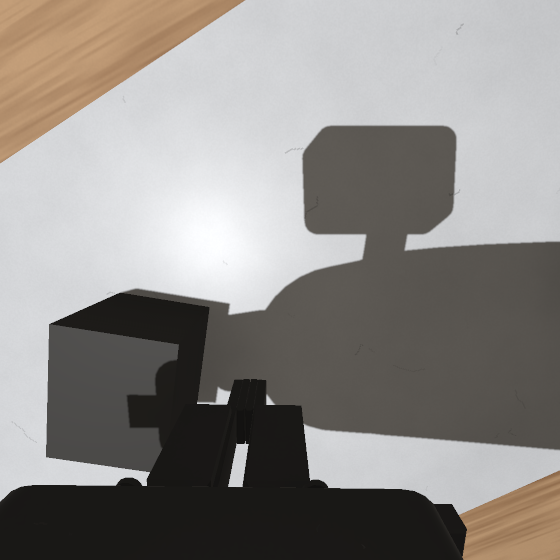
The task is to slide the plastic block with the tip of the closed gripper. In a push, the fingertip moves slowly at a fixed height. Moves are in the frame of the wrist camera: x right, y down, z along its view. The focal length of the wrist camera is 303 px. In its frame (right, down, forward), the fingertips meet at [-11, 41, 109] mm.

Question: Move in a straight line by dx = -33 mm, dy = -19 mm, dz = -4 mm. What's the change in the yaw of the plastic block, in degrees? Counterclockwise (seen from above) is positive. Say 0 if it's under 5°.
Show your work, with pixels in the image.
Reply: The push goes from [250, 394] to [154, 342].
In the image, it goes mostly left.
The center of mass is at [139, 371]. Projected to the push's height, it's at [127, 383].
The push's line passes above the center of mass.
Pushing left, above the center of mass, turns it counterclockwise.
Answer: 28

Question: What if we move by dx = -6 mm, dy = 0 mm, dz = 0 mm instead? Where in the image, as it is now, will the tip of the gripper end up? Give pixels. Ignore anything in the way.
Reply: [233, 394]

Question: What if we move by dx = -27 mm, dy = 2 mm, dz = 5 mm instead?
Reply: [179, 393]
